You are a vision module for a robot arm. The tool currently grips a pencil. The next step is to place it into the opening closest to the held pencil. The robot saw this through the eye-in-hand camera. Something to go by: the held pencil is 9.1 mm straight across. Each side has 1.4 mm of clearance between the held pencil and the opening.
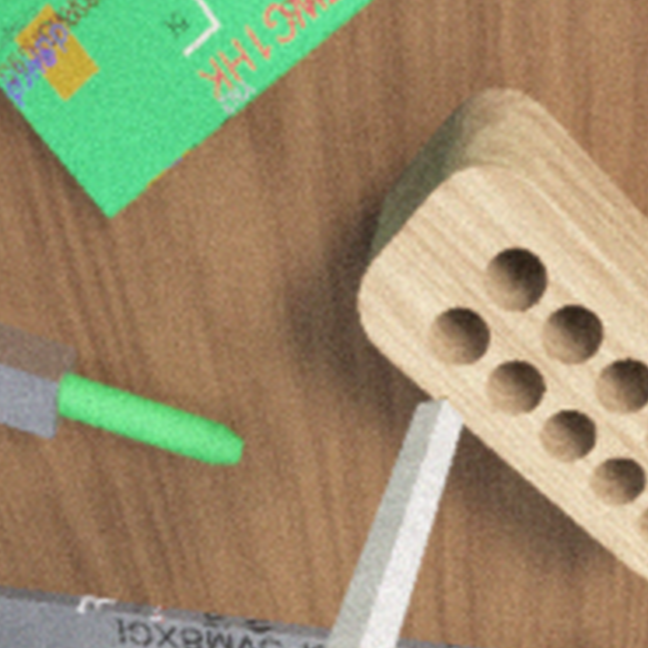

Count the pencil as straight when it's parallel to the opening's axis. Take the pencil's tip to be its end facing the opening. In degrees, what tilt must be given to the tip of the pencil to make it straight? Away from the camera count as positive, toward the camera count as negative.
-8°
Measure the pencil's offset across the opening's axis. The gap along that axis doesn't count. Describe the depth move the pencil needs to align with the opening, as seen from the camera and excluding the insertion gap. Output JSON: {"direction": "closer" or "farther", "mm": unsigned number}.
{"direction": "farther", "mm": 2.4}
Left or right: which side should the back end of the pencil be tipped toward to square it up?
Right
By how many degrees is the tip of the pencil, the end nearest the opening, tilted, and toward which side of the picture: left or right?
4° to the right
